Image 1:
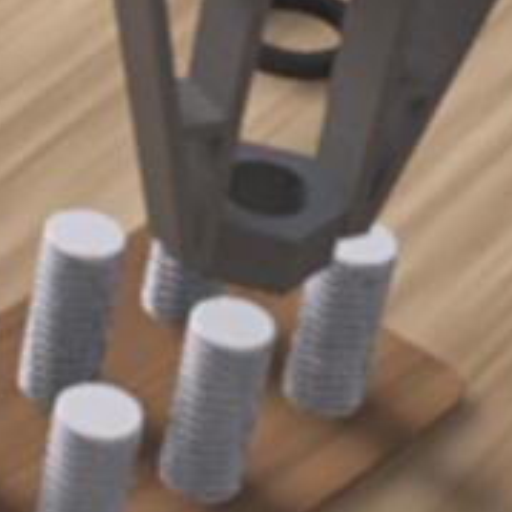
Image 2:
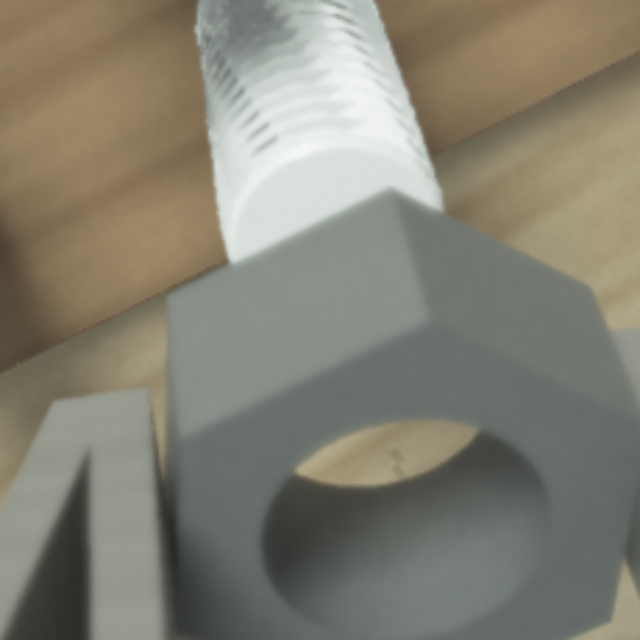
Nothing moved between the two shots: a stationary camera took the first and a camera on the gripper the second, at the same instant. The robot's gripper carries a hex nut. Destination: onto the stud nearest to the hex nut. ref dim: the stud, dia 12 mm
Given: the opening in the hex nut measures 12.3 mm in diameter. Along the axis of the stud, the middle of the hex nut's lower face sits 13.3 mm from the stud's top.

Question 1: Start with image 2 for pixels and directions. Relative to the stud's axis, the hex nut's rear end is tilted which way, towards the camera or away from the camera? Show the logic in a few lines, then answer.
If it were straight, the hex nut would be seen about 36° from end-on
It's seen about 39° from end-on
Its rear end leans 39 - 36 = 3° away from the camera, so its leading end points towards the camera
Answer: away
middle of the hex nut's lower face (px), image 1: (250, 246)
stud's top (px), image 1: (233, 322)
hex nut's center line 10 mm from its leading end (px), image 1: (265, 189)
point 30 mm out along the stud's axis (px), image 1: (272, 147)
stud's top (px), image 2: (337, 238)
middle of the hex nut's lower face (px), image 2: (371, 385)
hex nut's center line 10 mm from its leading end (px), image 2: (405, 531)
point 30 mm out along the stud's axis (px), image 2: (431, 634)
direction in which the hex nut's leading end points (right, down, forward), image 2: [-0.09, -0.54, 0.84]
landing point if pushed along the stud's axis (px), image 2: (336, 238)
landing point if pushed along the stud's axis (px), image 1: (233, 322)
